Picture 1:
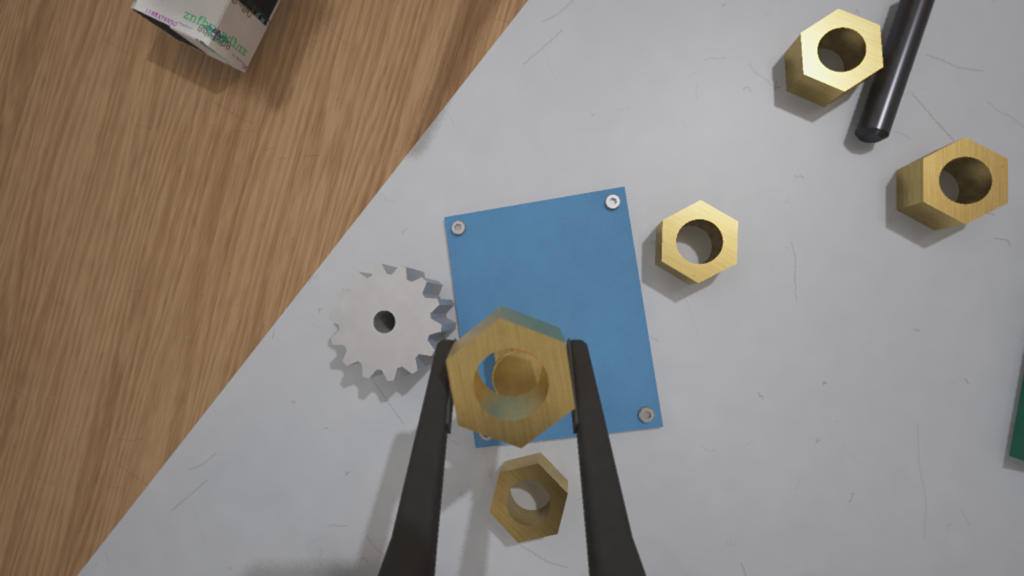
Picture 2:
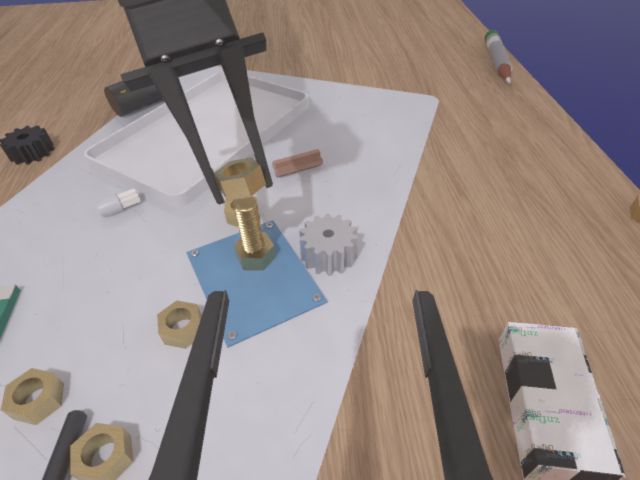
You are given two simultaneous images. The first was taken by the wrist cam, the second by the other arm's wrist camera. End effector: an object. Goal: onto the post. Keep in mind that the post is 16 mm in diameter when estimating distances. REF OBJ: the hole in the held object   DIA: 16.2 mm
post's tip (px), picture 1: (519, 378)
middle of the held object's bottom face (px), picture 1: (511, 364)
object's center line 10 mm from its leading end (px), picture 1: (511, 378)
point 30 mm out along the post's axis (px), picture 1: (504, 398)
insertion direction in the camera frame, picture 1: [0.12, 0.05, 0.99]
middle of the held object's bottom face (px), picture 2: (243, 188)
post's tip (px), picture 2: (245, 202)
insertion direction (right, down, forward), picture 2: [0.03, 0.69, 0.72]
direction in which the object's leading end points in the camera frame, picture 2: [0.20, 0.78, 0.59]
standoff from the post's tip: 16.7 mm
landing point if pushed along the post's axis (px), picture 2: (247, 208)
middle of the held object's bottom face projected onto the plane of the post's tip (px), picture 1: (518, 357)
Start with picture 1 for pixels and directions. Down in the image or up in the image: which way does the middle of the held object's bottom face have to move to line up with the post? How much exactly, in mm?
down, 5.7 mm
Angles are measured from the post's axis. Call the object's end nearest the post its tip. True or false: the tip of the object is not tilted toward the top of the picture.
False
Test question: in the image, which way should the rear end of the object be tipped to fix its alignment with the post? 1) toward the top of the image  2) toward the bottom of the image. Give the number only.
1
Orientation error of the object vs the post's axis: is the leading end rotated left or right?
left
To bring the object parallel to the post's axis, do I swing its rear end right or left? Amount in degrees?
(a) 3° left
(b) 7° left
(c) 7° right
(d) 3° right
b
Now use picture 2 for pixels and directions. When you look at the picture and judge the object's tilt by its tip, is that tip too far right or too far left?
The tip is too far right.
